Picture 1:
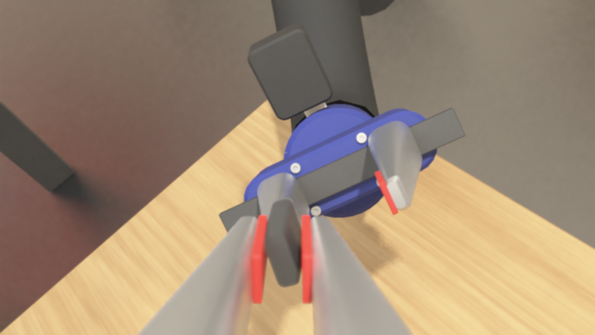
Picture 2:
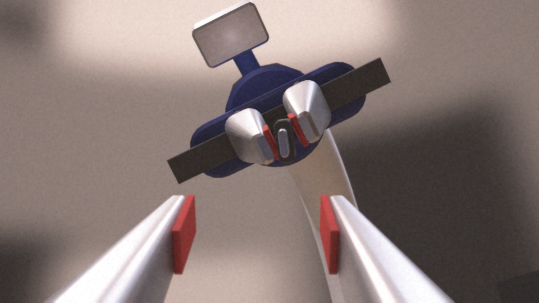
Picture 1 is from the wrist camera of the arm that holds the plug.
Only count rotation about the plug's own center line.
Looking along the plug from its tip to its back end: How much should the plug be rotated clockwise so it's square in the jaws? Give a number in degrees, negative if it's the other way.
-18

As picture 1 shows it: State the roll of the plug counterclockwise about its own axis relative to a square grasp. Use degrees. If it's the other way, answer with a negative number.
18

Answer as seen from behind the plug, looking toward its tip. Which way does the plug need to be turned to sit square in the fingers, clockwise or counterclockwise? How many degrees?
Clockwise, 18 degrees

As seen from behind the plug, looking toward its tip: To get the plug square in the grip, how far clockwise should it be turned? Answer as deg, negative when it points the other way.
18
